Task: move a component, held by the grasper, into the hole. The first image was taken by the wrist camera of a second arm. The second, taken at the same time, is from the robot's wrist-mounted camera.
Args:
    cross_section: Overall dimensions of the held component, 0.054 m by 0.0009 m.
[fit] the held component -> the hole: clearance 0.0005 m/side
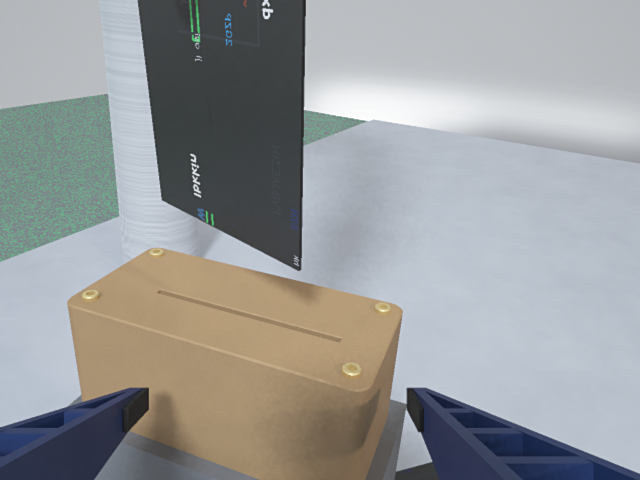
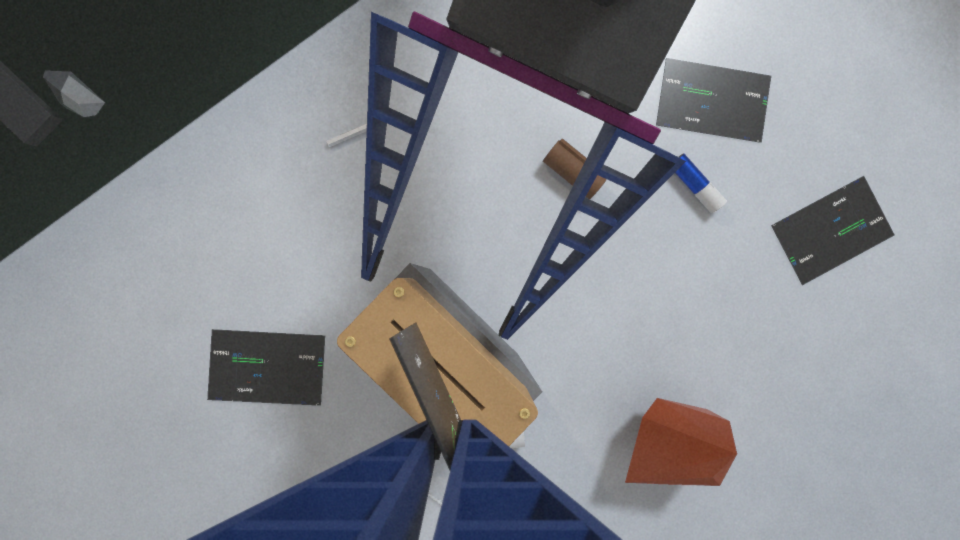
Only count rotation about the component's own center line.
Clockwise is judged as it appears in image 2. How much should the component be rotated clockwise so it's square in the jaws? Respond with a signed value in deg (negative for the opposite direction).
+25
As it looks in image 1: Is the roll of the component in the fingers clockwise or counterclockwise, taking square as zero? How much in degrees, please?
25° counterclockwise
